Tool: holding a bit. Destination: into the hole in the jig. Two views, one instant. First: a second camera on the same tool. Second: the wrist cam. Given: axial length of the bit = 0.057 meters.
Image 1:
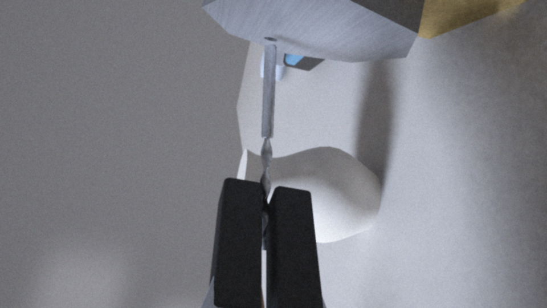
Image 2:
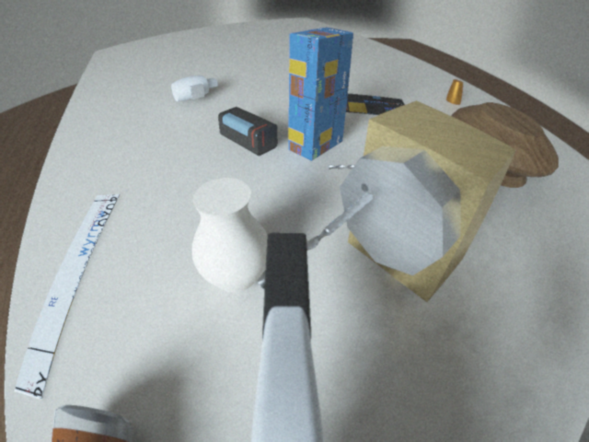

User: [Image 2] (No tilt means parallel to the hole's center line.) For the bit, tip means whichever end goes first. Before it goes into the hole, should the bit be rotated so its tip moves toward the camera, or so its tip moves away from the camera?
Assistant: It should be rotated so its tip moves away from the camera.

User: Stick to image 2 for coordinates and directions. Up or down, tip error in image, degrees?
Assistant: Up 6°

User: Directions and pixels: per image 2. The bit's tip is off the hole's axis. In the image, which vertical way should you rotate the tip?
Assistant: Down

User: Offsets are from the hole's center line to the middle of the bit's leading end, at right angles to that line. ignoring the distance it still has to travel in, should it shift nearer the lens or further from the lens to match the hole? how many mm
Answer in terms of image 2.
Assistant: further from the lens, 3 mm

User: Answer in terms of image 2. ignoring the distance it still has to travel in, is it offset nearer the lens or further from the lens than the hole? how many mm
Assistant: nearer the lens, 3 mm
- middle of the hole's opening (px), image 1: [270, 39]
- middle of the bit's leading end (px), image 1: [270, 45]
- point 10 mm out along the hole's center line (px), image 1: [264, 73]
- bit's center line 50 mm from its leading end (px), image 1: [263, 224]
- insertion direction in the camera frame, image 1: [0.19, -0.98, -0.03]
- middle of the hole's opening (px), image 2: [364, 187]
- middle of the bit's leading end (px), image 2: [369, 195]
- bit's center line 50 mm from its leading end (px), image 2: [276, 273]
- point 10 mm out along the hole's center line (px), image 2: [349, 197]
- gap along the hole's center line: 3 mm
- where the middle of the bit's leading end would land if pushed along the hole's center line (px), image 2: [374, 192]
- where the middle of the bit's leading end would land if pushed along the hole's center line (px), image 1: [272, 34]

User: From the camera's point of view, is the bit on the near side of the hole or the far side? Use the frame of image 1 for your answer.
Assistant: The near side.
